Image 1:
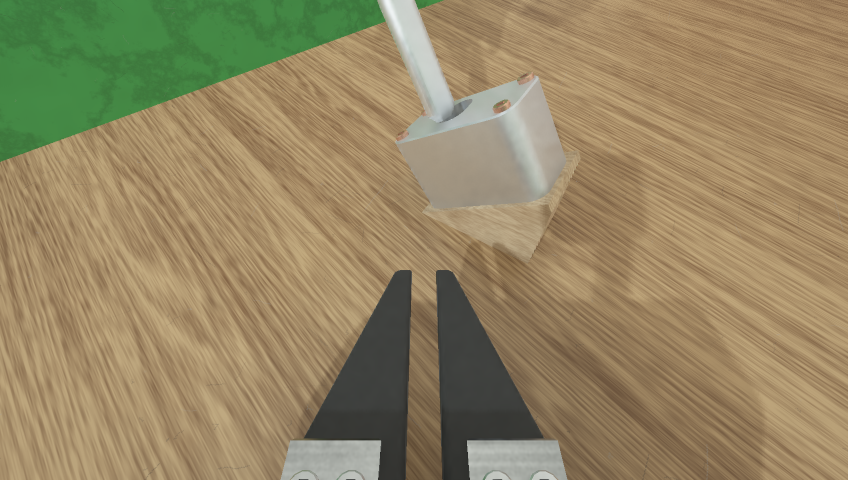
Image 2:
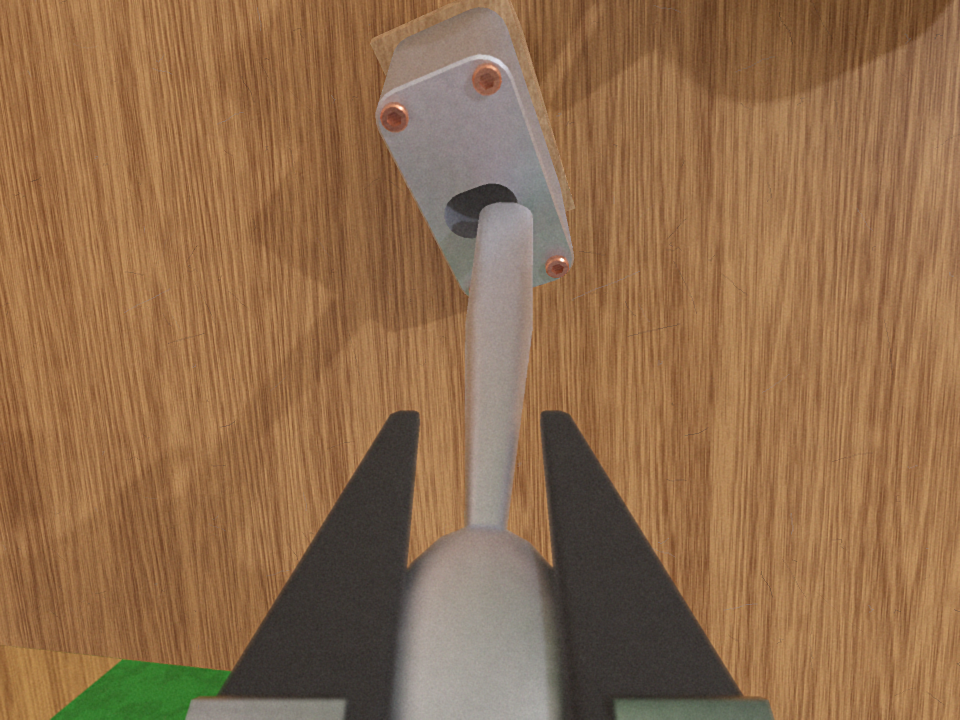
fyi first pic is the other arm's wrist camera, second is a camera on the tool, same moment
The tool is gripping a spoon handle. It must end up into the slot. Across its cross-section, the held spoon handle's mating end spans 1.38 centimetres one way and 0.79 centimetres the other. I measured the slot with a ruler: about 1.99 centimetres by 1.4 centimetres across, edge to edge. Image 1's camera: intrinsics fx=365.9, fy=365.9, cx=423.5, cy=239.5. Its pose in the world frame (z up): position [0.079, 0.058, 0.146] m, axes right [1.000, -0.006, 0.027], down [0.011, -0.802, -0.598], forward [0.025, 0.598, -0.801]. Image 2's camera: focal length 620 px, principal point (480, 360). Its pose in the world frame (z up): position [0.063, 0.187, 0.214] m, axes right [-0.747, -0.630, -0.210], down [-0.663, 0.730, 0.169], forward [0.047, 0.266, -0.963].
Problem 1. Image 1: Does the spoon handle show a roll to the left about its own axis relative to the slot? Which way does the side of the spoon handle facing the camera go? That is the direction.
yes
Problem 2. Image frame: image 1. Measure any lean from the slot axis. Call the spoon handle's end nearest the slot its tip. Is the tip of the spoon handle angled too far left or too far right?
Too far left
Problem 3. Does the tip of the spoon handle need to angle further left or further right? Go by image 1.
Further right
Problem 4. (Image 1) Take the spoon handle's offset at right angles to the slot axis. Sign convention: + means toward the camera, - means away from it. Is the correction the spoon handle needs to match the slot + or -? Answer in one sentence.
The correction is -.
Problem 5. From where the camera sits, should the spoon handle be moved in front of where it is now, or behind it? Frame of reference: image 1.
behind
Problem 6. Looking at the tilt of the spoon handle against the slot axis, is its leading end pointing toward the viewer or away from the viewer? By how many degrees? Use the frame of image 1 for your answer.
toward, 1 degree
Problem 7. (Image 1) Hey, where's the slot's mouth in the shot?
(455, 110)
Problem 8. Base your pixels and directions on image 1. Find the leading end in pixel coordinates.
(444, 118)
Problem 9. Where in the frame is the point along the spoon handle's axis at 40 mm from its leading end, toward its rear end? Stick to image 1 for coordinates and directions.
(404, 21)
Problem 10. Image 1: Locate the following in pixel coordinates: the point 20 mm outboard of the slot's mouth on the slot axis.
(434, 67)
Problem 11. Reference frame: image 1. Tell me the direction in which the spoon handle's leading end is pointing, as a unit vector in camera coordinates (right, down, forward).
[0.41, 0.77, 0.48]
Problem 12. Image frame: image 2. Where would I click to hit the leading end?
(506, 210)
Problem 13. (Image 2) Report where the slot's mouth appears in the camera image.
(481, 211)
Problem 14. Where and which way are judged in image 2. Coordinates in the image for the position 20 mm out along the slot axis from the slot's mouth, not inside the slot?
(481, 254)
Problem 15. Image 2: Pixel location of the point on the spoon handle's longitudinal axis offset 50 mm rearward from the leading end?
(498, 333)
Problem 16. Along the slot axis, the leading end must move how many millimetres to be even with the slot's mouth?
0.4 mm
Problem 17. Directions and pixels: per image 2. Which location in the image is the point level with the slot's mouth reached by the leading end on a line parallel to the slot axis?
(506, 209)
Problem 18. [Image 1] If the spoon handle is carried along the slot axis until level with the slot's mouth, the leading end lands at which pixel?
(445, 118)
